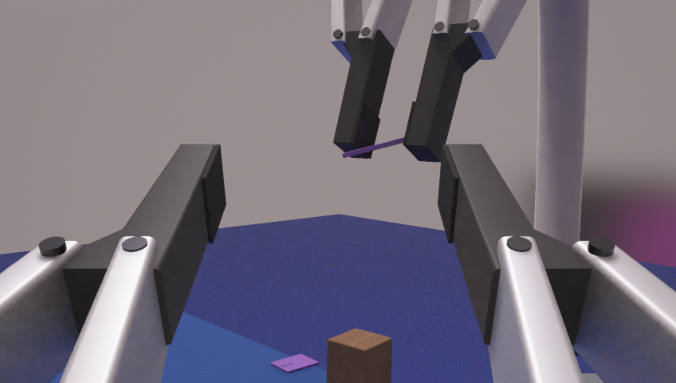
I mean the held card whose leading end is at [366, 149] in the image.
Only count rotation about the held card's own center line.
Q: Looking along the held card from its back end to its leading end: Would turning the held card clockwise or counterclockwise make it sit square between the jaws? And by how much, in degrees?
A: Counterclockwise, 15°
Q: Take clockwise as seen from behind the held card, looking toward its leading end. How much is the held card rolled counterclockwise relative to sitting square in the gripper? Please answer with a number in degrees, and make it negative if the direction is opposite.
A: -15
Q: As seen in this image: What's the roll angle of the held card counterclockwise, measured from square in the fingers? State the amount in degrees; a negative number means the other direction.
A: 15
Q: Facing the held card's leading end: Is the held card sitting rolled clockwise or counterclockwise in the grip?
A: Counterclockwise
